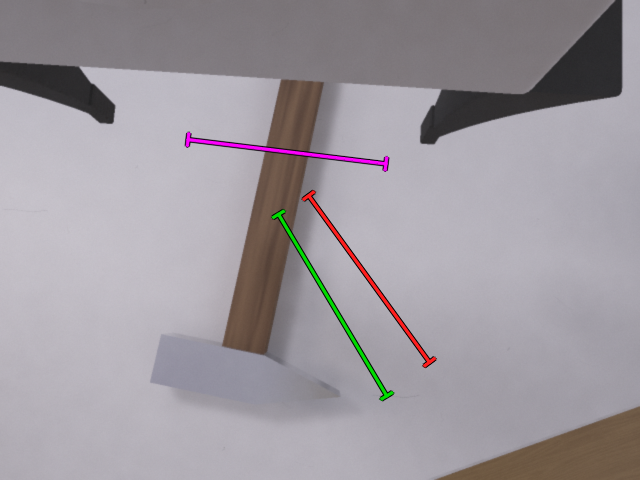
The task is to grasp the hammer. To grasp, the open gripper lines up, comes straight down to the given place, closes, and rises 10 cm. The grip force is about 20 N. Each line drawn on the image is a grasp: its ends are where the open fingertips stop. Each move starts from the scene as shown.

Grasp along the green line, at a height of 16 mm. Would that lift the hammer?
No

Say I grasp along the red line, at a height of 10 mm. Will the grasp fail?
Yes.
